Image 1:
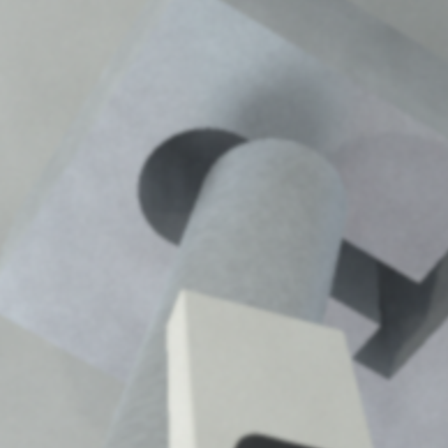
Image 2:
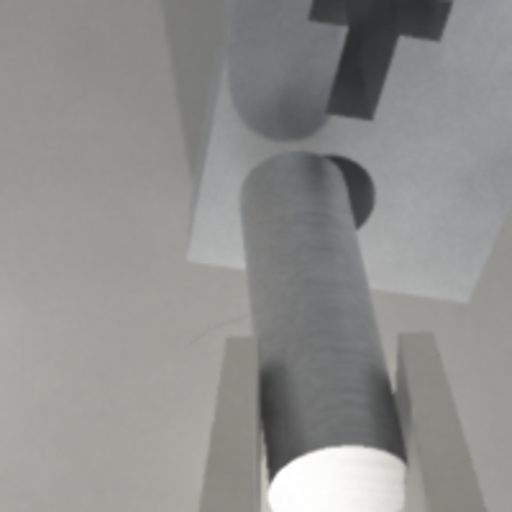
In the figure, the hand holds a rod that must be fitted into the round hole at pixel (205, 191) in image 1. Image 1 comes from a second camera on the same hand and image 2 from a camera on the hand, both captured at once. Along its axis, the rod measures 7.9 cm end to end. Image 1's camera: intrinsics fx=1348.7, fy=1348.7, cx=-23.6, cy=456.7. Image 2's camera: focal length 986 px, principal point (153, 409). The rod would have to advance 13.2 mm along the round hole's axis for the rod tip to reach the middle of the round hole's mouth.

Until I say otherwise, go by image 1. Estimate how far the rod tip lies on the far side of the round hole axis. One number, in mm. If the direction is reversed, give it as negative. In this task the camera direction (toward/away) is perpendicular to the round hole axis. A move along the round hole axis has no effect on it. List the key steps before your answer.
Image 1: tip at (272, 205), round hole at (205, 191)
Image 2: tip at (292, 196), round hole at (324, 200)
Let g be the gap along the axis, d the offset away from image 1's camera, and s the offset to the right in image 1
s ≈ 11.0 mm
In image 1 it looks 0.9 mm out along the axis: 0.45 g + 0.89 d - 0.05 s = 0.9
In image 2 it looks -1.7 mm out along the axis: 0.53 g - 0.11 d - 0.84 s = -1.7
Solving: g = 13.2 mm, d = -5.0 mm
Final answer: -5.0

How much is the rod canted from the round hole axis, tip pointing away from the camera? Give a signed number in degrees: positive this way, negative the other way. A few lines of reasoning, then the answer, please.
If it were straight, the rod would be seen about 27° from end-on
It's seen about 29° from end-on
Its back end leans 29 - 27 = 2° away from the camera, so its tip points towards the camera
Final answer: -2

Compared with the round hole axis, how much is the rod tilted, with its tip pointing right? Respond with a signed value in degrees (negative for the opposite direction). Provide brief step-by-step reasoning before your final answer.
Tip at (272, 205)
20 mm back along its center line: (253, 271)
If it were straight, that would be at (268, 268)
The difference has a component of 14.7 px left
At about 6.93 px/mm, that's 14.7 / 6.93 = 2.1 mm
Its back end leans asin(2.1 / 20) = 6° that way, so its tip points right
Final answer: 6
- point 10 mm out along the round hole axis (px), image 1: (201, 219)
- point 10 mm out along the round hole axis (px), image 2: (327, 224)
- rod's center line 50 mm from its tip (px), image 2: (319, 364)
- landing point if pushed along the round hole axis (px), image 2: (289, 165)
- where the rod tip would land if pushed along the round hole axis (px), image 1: (275, 168)

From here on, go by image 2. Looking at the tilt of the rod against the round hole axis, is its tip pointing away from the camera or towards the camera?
towards
